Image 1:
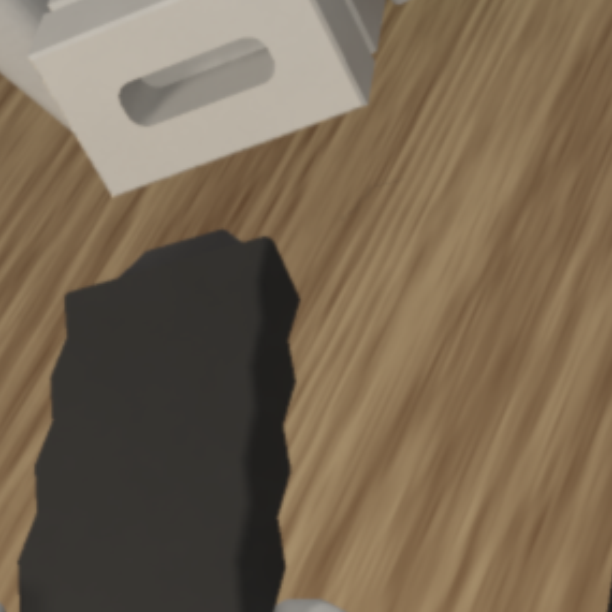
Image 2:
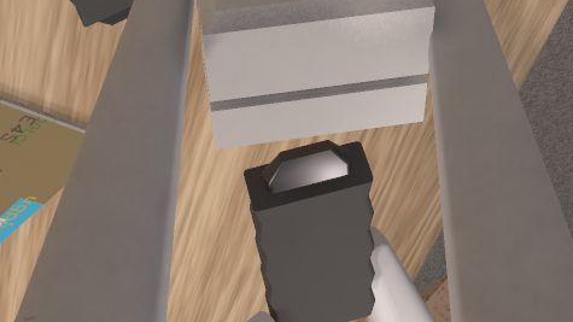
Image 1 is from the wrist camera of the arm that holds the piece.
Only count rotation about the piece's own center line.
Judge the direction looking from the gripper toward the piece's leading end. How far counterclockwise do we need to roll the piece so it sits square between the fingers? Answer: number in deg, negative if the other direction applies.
-23.2
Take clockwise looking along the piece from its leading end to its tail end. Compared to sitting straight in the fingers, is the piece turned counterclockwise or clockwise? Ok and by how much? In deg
clockwise, 23.2 deg
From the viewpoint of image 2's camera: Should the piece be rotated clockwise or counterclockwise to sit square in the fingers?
counterclockwise
